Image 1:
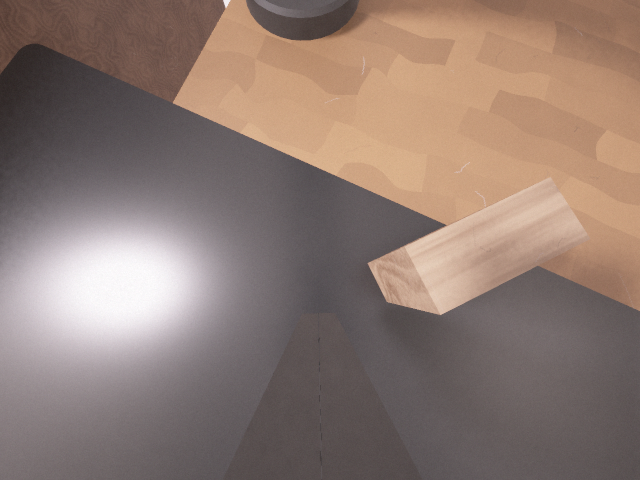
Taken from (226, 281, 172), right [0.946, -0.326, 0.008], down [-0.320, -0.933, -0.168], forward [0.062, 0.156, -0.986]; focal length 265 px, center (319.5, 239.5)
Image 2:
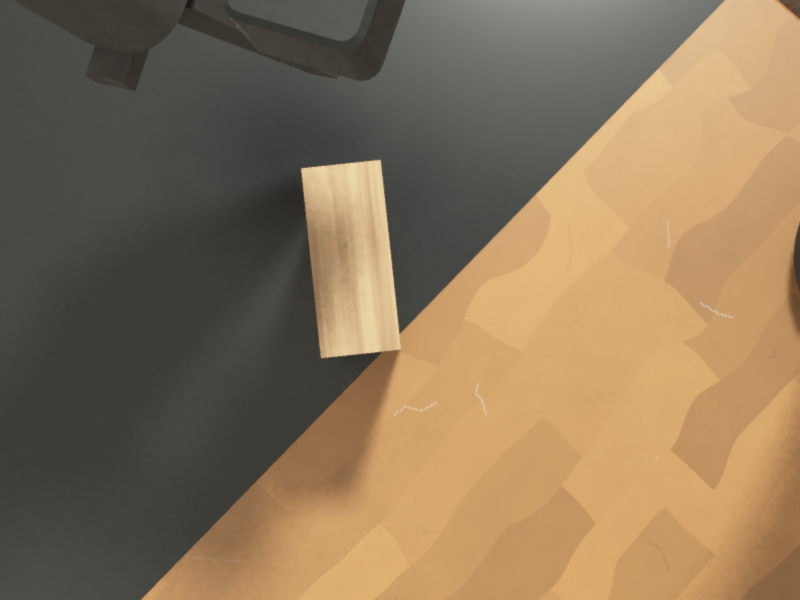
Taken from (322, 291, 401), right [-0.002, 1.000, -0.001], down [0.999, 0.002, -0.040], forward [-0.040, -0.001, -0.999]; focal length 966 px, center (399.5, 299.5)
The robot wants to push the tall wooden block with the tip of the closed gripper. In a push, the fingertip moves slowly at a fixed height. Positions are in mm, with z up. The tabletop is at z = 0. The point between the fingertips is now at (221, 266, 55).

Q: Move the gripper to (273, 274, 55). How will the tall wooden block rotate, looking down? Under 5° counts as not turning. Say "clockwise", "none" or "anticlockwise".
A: none

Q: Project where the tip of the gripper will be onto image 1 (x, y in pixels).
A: (424, 264)
